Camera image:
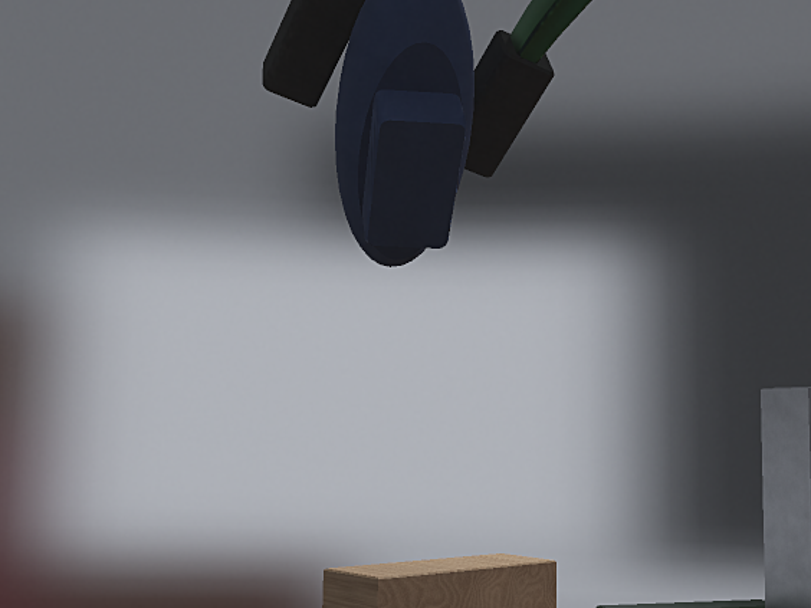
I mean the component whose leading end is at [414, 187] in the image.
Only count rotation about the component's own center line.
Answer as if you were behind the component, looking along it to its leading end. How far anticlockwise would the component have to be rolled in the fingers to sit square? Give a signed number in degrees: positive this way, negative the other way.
20

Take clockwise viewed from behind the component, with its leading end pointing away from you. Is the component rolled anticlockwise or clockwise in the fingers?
Clockwise

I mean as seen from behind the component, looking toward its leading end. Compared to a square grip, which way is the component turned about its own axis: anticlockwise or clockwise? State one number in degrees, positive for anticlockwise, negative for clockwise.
-20

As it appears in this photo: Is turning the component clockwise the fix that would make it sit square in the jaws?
Yes
